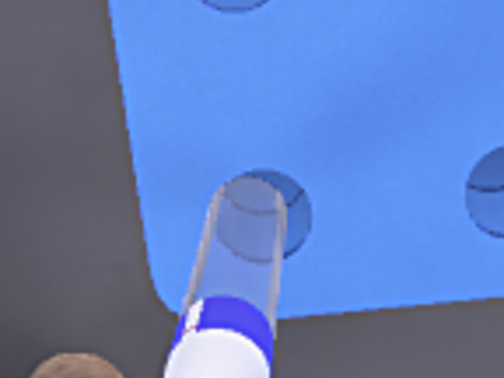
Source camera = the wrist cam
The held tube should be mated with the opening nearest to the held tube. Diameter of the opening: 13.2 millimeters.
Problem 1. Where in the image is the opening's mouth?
[262, 217]
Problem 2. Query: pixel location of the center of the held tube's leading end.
[248, 212]
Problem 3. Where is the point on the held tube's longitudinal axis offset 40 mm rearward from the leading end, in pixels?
[222, 352]
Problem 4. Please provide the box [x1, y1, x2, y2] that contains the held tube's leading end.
[212, 178, 283, 246]
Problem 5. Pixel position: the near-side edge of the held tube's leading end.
[248, 178]
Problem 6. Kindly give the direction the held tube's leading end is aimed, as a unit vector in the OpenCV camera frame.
[0.06, -0.50, 0.87]
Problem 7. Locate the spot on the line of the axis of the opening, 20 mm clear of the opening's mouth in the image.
[263, 276]
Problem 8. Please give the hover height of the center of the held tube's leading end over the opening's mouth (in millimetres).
7.9 mm
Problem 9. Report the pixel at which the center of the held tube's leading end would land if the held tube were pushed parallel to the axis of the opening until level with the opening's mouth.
[248, 191]
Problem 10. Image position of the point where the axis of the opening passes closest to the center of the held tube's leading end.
[263, 239]
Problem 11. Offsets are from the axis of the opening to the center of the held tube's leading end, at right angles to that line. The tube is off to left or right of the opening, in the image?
Left
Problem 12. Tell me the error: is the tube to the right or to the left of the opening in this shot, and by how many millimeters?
To the left, 1.9 millimeters
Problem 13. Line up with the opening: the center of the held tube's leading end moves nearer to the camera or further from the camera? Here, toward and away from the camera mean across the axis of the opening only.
further
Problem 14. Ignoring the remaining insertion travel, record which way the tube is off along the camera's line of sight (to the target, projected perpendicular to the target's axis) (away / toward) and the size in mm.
Toward, 3.6 mm
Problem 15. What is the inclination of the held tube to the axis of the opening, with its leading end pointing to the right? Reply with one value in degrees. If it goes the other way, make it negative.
3
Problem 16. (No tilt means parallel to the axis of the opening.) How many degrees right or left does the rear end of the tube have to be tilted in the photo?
3° right.
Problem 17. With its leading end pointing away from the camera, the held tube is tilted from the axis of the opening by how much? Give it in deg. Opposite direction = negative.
0
